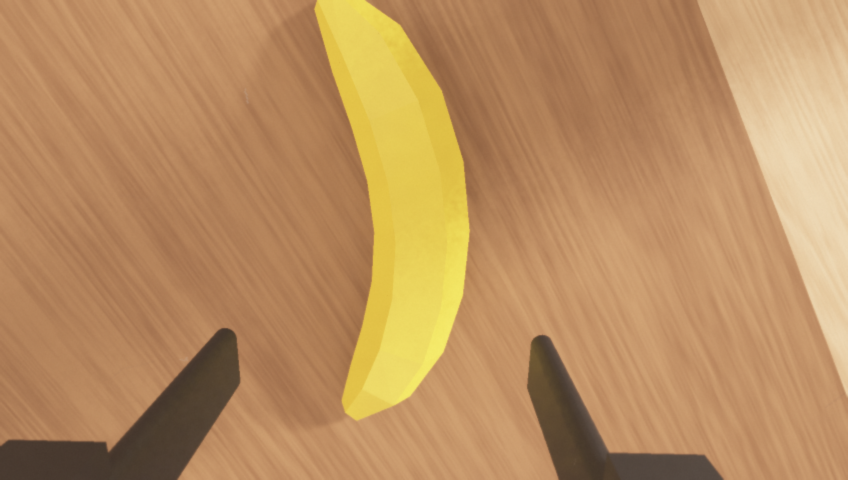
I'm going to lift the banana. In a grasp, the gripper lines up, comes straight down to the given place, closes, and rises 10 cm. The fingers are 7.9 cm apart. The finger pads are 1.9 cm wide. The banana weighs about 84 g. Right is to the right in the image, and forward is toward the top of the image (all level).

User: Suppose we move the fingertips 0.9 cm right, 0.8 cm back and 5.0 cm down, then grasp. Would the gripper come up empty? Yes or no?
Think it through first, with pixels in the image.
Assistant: Open fingertips: [313, 310] and [525, 314]
Their height above the table: 1.1 cm
Way in: clear.
The fingers overlap it by 1.7 cm from their tips.
Width at the pads: 3.5 cm
Once gripped, the pads press on it about 5° from head-on.
Weight: about 84 g
Center of mass: [402, 231], 3.3 cm horizontally from the middle of where it's gripped
The pads can hold that.
Answer: No

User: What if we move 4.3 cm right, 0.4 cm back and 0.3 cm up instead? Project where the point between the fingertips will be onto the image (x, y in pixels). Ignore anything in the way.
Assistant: [541, 380]

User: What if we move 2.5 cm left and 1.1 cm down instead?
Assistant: [303, 341]

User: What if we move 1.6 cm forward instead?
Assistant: [382, 306]
